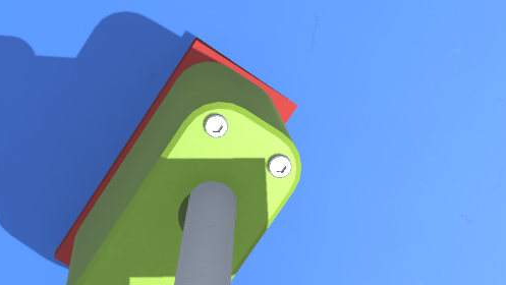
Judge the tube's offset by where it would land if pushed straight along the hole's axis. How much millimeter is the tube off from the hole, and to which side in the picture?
1.7 mm to the right
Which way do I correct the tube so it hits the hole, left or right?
left
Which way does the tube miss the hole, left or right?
right
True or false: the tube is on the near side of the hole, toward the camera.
True
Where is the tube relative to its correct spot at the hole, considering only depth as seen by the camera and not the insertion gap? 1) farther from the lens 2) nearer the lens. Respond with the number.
2
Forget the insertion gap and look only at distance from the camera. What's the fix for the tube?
Move it away from the camera.
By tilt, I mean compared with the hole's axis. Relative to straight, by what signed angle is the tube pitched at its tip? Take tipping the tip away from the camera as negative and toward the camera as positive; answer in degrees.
+5.6°
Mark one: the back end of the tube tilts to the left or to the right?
left
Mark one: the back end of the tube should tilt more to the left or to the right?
right
